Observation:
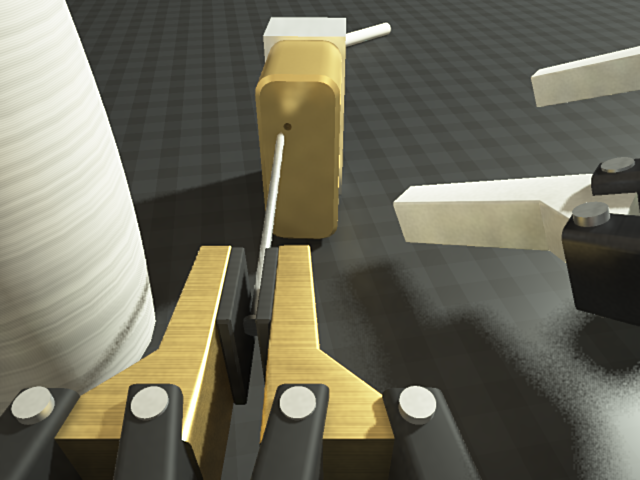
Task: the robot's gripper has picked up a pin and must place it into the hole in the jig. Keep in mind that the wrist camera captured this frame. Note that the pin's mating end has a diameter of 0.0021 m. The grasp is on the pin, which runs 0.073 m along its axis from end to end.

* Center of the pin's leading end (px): [281, 132]
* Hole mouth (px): [287, 126]
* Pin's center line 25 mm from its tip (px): [274, 179]
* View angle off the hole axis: 27°
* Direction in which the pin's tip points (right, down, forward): [0.01, -0.65, 0.76]
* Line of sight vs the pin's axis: 28°
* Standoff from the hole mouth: 0.5 cm
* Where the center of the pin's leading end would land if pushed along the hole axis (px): [283, 123]
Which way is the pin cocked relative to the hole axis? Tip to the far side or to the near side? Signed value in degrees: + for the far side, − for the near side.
-1
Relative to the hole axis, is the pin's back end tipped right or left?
Right
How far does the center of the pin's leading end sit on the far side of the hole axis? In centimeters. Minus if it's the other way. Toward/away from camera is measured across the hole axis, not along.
-0.1
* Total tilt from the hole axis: 3°
